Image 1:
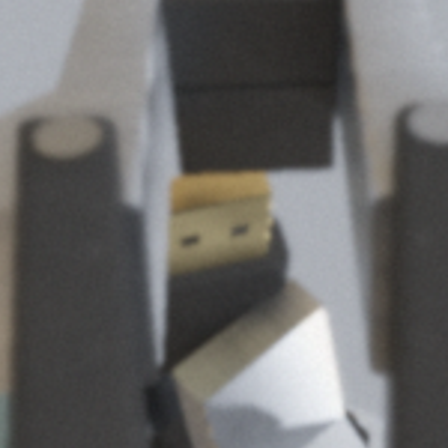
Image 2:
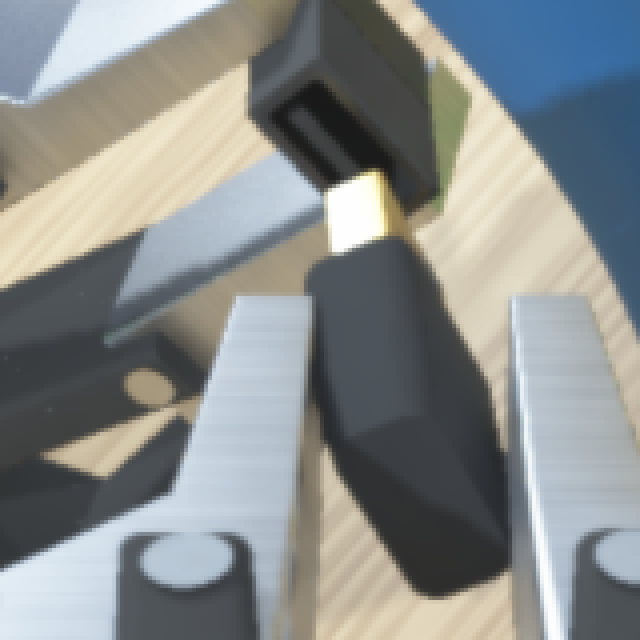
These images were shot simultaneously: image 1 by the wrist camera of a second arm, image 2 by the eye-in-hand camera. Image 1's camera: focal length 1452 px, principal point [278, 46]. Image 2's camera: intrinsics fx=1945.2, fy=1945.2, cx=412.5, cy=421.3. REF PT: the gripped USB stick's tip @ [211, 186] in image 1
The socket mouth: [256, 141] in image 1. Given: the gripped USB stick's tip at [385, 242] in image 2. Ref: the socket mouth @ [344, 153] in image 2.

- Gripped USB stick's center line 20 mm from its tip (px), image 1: [206, 289]
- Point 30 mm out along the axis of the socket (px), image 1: [261, 300]
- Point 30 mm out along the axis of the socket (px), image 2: [352, 370]
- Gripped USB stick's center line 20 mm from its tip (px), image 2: [409, 405]
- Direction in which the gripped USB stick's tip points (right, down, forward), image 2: [-0.09, -0.62, 0.78]
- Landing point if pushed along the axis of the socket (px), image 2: [382, 196]
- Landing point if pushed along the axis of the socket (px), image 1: [207, 144]

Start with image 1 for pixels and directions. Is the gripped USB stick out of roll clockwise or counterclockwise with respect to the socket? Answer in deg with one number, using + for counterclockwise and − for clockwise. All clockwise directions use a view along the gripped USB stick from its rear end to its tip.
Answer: -14

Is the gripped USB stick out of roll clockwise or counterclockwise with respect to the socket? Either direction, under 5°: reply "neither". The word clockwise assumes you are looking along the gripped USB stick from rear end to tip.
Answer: Clockwise

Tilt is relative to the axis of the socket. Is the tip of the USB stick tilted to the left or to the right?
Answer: The tip is tilted to the right.

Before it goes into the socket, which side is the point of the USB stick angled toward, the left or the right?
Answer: It's angled toward the right.

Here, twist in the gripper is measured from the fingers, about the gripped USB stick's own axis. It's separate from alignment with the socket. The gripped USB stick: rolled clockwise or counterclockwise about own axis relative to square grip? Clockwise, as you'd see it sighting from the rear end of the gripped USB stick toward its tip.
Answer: Counterclockwise

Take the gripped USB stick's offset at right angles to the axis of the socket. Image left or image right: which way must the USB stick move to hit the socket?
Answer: Image right

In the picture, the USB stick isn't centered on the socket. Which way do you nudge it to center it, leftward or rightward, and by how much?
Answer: Rightward, 4.7 mm

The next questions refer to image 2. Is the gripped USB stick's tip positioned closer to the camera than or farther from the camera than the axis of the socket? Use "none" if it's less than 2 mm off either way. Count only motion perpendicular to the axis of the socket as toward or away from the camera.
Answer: Farther

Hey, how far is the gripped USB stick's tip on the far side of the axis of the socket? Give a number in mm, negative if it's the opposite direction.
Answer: 3.8
